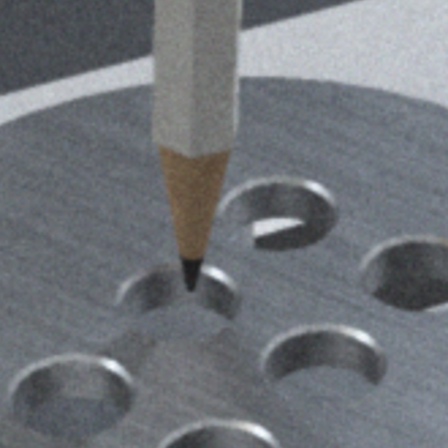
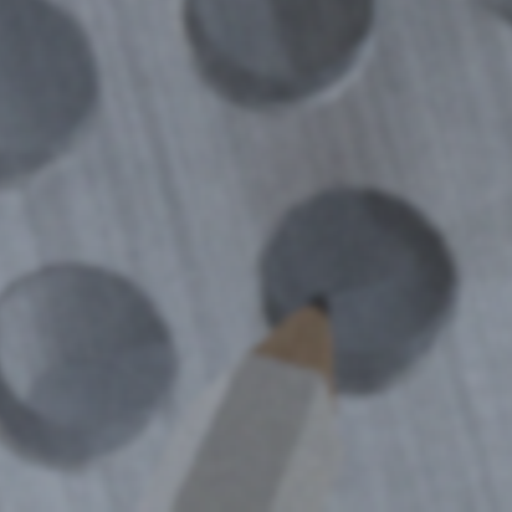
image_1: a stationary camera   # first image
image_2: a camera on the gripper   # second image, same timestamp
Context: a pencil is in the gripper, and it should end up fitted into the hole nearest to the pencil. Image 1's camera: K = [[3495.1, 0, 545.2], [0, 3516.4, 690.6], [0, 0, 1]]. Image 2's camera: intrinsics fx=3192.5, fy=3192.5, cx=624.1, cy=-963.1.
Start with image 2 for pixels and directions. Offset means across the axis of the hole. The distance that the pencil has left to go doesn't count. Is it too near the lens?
No
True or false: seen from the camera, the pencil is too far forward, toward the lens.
False
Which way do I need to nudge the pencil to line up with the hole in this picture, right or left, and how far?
Right, 1.8 mm
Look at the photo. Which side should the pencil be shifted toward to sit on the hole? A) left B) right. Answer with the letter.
B
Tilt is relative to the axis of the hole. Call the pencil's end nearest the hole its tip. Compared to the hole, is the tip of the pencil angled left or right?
Right.
